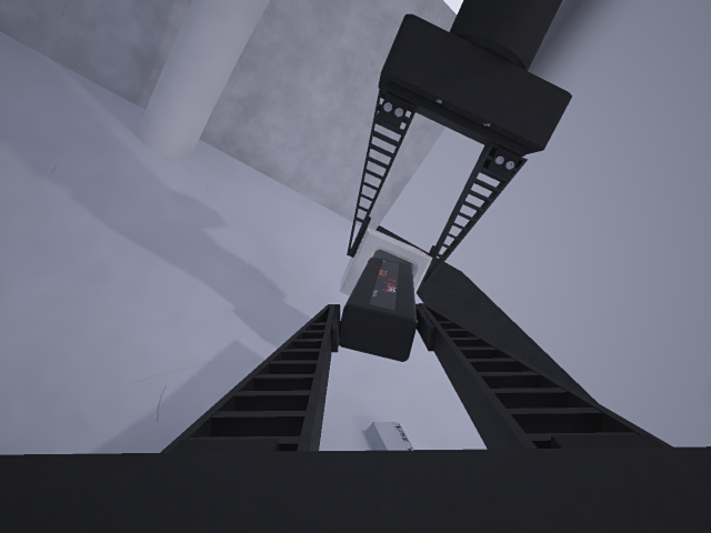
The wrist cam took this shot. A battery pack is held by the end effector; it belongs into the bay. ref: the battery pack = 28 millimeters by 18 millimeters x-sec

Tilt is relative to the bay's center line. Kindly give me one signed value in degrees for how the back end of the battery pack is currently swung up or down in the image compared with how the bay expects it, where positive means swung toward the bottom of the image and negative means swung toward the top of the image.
+2.5°
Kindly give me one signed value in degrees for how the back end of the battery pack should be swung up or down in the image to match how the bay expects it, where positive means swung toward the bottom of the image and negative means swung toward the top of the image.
-2.5°
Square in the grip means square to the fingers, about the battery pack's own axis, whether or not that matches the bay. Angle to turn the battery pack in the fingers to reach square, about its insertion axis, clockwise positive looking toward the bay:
-11.4°
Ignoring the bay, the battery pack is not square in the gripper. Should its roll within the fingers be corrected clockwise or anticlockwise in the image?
Anticlockwise
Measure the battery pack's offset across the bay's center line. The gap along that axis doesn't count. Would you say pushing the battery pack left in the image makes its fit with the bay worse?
Yes
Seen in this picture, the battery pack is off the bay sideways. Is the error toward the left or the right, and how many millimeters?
Toward the left, 4.0 mm
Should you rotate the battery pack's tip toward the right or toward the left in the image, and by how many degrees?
Toward the left, 8.4°
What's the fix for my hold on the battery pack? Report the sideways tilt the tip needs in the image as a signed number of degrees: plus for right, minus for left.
-8.4°
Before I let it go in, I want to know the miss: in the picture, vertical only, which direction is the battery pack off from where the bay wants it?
Up
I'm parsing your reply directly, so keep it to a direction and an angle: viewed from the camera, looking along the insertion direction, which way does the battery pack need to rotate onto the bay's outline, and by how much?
clockwise 12.8°
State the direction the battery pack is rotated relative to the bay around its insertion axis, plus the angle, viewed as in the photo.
counterclockwise, 12.8°
